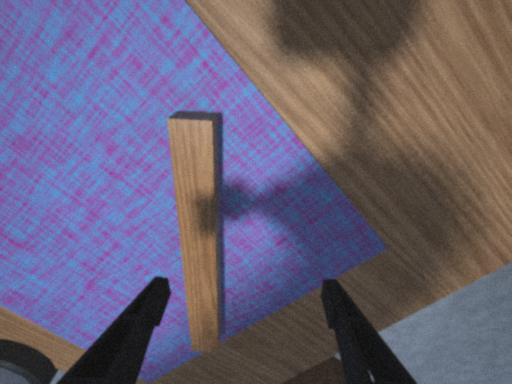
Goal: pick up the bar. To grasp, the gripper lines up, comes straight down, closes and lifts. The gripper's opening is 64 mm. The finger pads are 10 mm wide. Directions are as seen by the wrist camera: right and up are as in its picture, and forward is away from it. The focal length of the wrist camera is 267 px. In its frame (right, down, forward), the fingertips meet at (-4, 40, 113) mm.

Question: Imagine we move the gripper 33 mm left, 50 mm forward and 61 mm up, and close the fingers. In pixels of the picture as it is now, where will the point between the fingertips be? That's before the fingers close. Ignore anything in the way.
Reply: (194, 157)

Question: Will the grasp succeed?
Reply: Yes
